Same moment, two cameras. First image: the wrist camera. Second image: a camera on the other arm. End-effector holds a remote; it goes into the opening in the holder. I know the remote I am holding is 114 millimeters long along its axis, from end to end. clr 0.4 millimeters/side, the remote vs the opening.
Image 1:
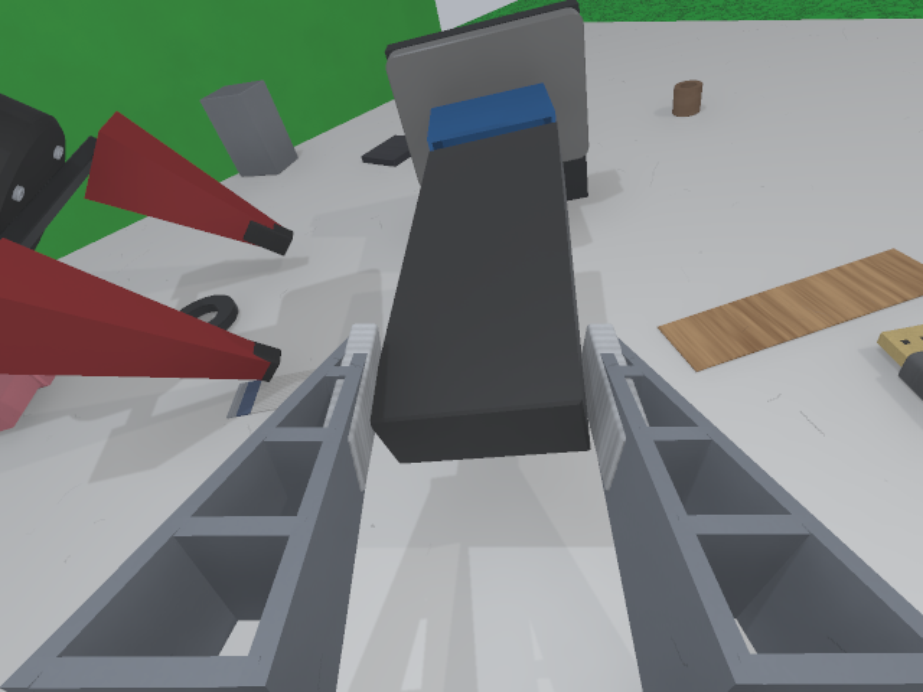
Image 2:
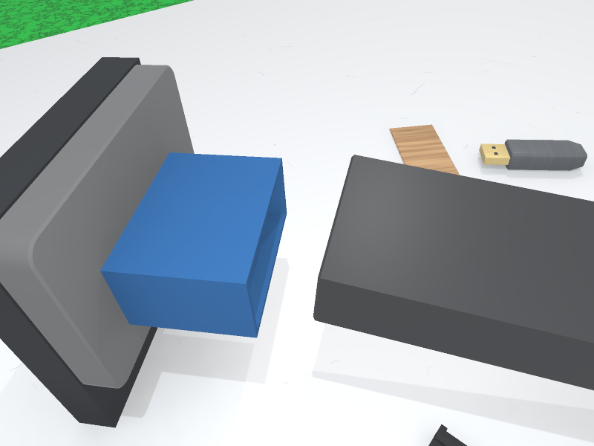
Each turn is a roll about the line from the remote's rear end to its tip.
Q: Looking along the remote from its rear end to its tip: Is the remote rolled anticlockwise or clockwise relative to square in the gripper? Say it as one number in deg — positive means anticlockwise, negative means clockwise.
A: 16
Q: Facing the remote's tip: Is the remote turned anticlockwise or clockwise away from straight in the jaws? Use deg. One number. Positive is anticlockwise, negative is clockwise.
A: -16
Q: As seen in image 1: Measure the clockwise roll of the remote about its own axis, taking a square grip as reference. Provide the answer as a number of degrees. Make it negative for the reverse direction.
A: -16
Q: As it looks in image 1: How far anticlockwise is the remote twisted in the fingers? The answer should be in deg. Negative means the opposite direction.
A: 16
